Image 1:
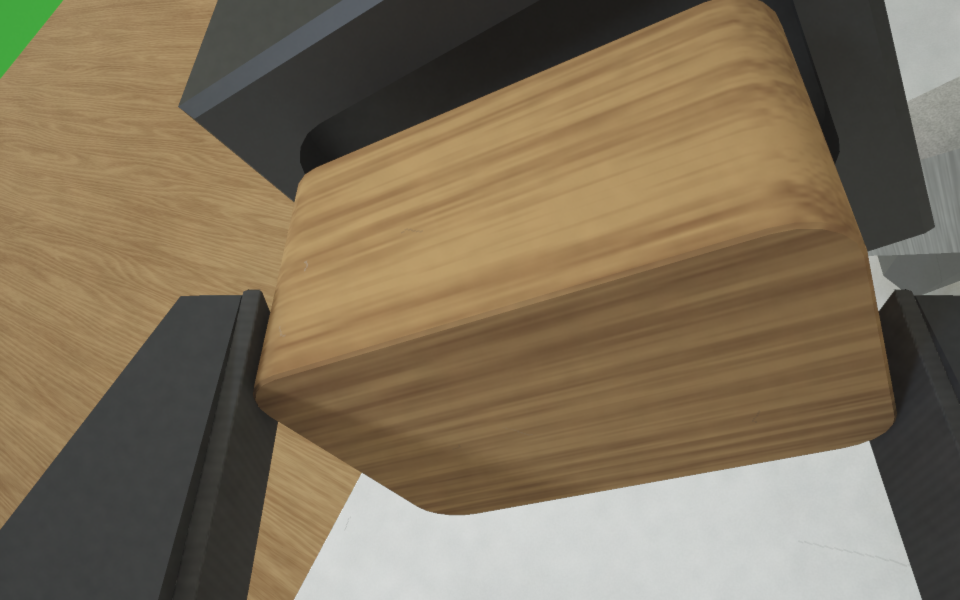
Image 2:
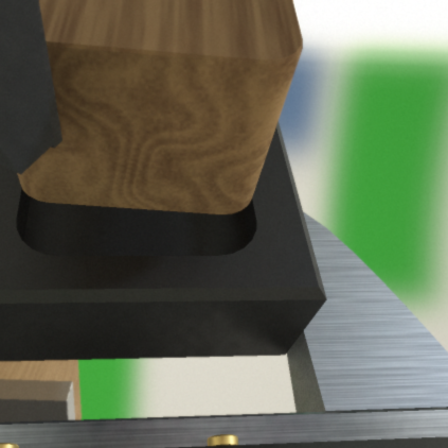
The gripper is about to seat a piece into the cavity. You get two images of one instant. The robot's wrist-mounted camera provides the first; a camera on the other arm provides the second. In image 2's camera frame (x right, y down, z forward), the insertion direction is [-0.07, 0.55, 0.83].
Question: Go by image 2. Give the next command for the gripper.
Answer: Roll the piece 5° anticlockwise, as seen from its back end. Then slide it straight in.
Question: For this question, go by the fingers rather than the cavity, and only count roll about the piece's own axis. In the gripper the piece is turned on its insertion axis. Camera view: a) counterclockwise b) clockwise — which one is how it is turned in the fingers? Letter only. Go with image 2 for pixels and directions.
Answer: a
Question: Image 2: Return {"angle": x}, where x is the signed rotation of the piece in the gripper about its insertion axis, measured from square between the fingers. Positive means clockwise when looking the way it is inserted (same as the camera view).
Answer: {"angle": -28}
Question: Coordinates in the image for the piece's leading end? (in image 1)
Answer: (563,209)
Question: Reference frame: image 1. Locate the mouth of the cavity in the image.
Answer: (567,164)
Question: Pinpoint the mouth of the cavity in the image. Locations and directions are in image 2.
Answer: (137,136)
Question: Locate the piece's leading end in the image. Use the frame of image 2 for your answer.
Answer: (145,100)
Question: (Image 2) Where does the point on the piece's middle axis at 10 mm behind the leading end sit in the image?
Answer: (147,53)
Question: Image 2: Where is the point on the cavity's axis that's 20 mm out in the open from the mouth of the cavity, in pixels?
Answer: (139,48)
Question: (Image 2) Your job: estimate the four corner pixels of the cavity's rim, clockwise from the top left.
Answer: (45,48), (223,55), (263,255), (10,256)
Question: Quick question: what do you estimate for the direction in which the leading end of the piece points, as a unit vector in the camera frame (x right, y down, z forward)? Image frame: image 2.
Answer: [-0.07, 0.56, 0.83]
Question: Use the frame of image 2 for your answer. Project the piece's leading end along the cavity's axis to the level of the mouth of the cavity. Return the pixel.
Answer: (144,135)
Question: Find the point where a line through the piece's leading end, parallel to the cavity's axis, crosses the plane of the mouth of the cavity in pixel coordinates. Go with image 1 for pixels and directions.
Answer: (559,158)
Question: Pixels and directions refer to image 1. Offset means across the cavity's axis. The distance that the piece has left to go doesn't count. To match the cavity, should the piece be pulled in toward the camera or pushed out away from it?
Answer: Pushed out
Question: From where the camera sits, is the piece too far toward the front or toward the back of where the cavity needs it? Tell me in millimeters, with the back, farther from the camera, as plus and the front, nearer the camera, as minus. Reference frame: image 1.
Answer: -1.1 mm
